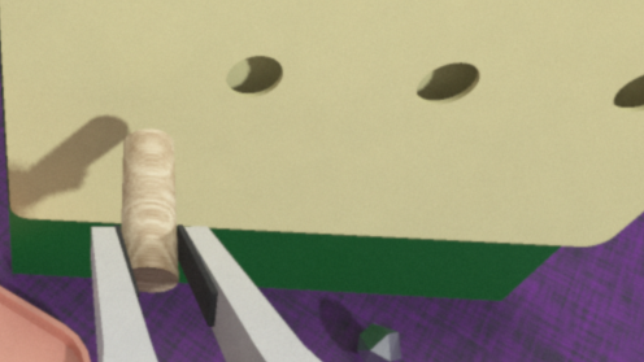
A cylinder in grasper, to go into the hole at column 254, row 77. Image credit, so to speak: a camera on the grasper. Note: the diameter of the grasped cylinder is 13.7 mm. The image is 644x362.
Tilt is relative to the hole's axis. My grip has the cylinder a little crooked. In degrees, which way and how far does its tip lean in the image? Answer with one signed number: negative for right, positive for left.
-4°

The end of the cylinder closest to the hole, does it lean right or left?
It leans right.

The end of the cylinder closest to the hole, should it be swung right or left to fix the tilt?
It should be swung left.

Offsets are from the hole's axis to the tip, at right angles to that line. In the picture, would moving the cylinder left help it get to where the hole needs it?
No

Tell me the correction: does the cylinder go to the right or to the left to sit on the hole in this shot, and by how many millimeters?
To the right, 30.8 millimeters

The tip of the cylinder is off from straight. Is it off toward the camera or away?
toward

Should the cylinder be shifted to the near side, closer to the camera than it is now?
Yes

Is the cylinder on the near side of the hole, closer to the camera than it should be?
No
